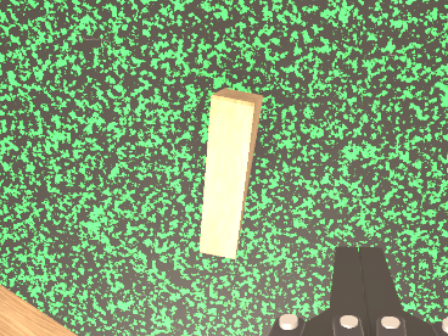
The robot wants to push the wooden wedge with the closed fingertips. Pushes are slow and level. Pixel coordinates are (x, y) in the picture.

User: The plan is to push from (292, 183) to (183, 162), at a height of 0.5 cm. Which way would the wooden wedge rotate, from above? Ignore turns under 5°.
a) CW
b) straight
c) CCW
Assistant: a
